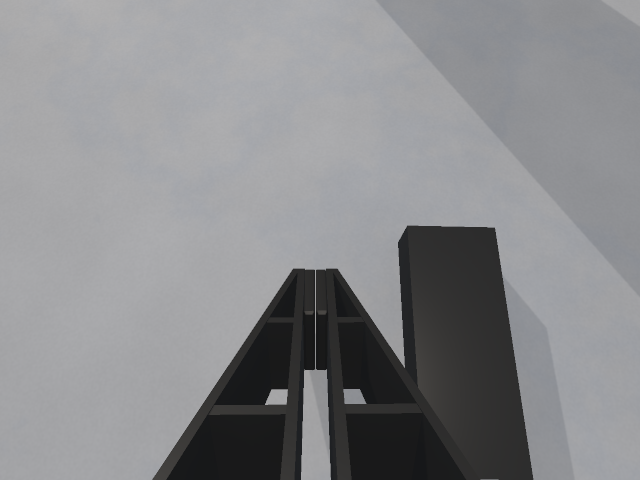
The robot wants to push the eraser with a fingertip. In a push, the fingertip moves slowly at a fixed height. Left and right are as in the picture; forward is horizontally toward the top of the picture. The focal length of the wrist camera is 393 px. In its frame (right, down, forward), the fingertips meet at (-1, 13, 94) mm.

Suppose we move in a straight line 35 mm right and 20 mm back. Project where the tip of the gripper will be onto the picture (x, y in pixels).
(475, 384)

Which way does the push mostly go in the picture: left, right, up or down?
right

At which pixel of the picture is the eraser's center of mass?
(454, 341)

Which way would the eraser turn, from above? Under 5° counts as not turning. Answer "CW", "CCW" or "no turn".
CCW
